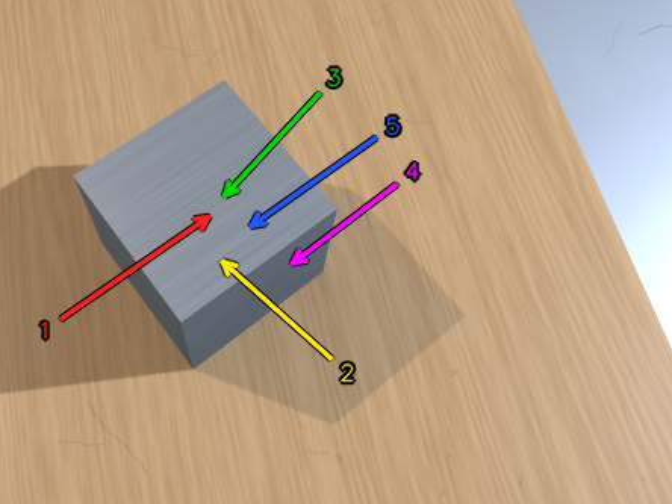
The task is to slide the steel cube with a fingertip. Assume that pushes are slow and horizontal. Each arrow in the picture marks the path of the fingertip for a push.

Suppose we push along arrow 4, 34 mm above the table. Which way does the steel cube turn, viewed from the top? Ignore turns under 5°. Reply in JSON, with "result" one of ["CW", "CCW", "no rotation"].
{"result": "CW"}
